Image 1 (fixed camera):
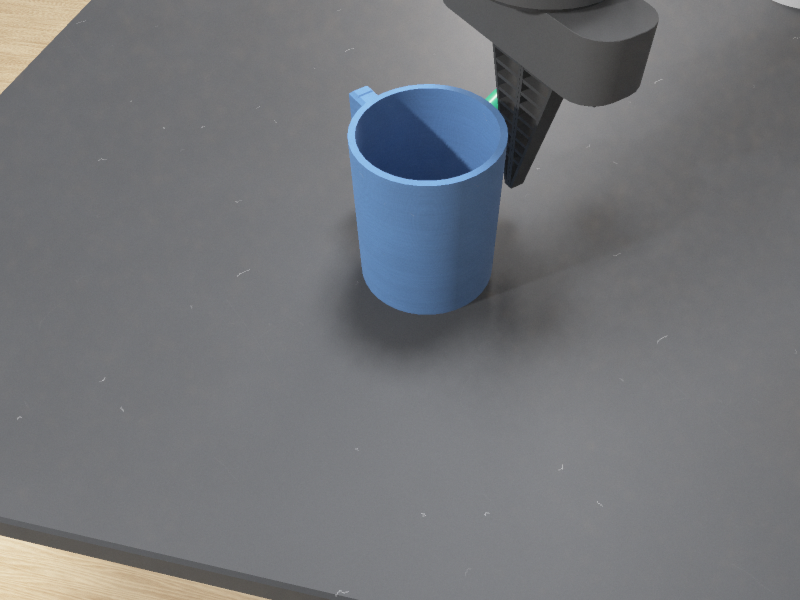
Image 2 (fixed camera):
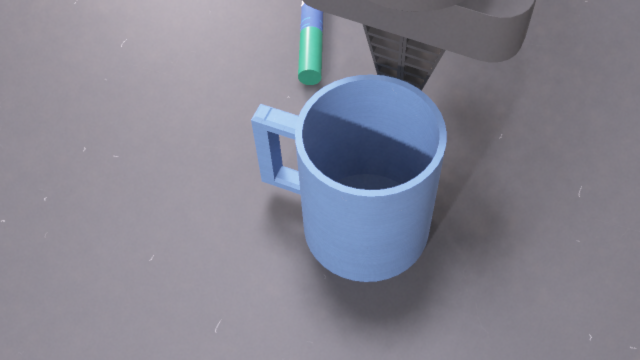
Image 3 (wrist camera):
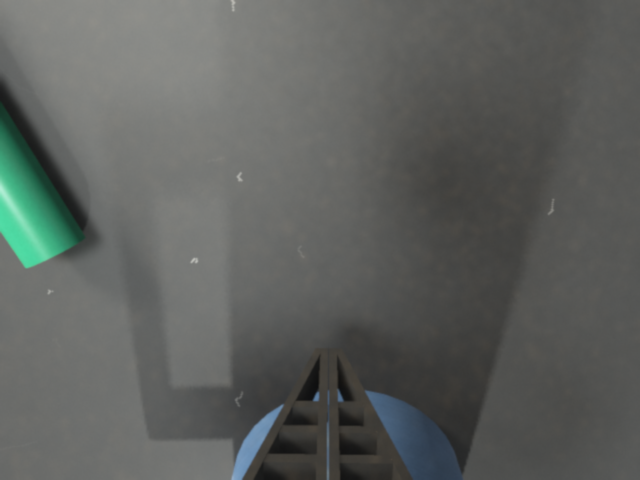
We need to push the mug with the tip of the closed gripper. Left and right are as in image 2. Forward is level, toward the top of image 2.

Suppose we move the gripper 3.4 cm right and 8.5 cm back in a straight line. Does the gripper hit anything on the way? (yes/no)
yes
